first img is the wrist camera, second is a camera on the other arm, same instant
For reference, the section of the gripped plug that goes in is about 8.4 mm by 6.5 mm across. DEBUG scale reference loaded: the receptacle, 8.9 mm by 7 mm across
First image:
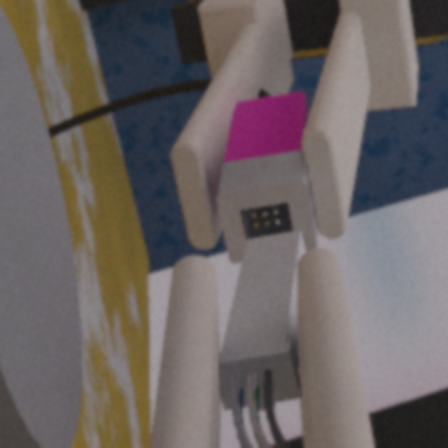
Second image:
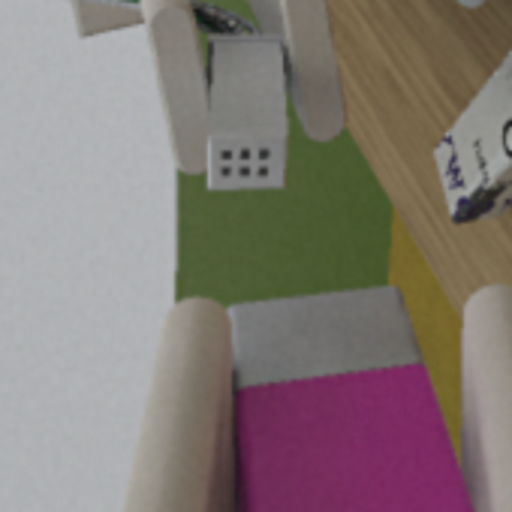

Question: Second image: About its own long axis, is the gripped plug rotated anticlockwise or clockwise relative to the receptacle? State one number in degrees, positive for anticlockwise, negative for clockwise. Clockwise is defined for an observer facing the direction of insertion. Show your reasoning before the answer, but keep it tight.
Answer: Across its tip, its midline runs from (207, 163) to (286, 162)
Matched to the receptacle, that would run from (207, 165) to (286, 160)
So it's rolled about 3° anticlockwise
=> 3
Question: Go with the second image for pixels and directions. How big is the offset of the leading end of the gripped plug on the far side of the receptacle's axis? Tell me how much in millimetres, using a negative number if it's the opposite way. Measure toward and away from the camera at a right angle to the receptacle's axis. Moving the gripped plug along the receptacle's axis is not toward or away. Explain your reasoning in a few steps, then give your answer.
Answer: The second image: tip at (247, 162), receptacle at (315, 363)
The first image: tip at (278, 252), receptacle at (267, 222)
Let g be the gap along the axis, d the offset away from the second image's camera, and s the offset to the right in the second image
s ≈ -3.0 mm
In the second image it looks 21.8 mm out along the axis: 0.57 g - 0.82 d - 0.02 s = 21.8
In the first image it looks 4.3 mm out along the axis: 0.51 g + 0.86 d + 0.08 s = 4.3
Solving: g = 24.7 mm, d = -9.4 mm
=> -9.4
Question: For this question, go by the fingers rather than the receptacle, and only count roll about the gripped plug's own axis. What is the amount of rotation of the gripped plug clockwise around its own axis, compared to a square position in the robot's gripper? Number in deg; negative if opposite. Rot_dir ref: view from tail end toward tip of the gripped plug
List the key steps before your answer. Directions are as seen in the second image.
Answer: Across its tip, its midline runs from (207, 163) to (286, 162)
Square in the fingers, that would run from (208, 170) to (286, 155)
So it's rolled about 12° anticlockwise
=> -12
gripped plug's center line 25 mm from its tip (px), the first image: (259, 362)
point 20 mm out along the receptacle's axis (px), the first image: (262, 288)
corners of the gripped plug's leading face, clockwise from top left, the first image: (247, 238), (300, 229), (309, 265), (257, 274)
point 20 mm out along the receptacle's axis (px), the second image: (293, 254)
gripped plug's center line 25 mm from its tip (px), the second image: (247, 71)
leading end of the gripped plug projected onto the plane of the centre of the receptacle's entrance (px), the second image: (268, 284)
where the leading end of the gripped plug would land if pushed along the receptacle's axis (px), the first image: (282, 175)
